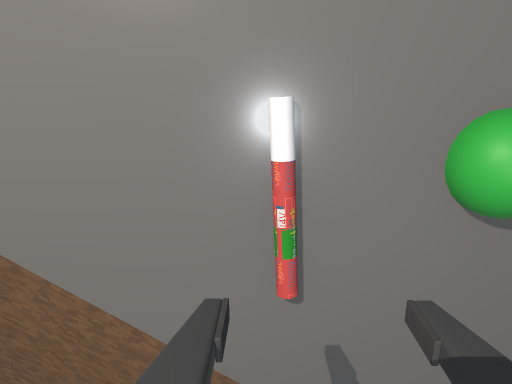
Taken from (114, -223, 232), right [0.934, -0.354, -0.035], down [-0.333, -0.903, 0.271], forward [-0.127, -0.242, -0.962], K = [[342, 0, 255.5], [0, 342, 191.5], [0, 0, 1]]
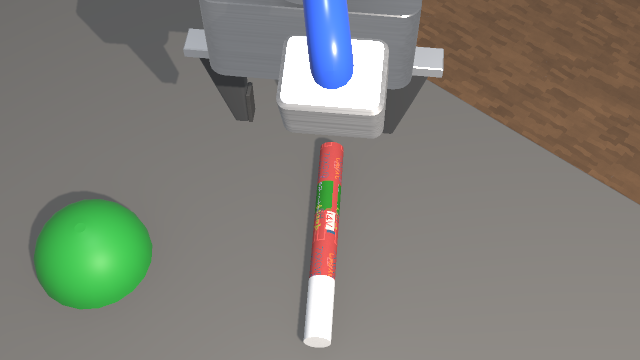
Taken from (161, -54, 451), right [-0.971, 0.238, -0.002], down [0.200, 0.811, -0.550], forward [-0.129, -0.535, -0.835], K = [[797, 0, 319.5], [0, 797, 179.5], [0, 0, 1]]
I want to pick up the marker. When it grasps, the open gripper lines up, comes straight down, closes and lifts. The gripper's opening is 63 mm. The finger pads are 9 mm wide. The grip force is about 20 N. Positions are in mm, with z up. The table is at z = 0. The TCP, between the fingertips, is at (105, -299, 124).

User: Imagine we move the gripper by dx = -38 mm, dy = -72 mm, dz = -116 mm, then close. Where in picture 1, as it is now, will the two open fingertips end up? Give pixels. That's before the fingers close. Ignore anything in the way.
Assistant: (234, 309) and (318, 310)

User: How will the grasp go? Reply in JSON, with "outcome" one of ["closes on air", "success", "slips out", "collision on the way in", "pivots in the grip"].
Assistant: {"outcome": "closes on air"}

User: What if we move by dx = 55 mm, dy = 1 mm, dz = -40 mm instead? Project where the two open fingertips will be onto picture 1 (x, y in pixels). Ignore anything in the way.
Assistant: (348, 218) and (489, 218)

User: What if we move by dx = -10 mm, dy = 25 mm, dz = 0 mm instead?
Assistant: (175, 257) and (357, 258)

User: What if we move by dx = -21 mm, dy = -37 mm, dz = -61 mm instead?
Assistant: (230, 308) and (342, 309)

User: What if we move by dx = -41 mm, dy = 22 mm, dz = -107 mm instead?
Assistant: (177, 203) and (272, 203)

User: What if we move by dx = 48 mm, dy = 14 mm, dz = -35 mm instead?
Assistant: (328, 201) and (476, 201)

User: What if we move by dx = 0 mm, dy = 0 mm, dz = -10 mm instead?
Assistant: (232, 292) and (395, 294)

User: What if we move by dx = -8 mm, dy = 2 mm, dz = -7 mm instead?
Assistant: (209, 298) and (374, 299)
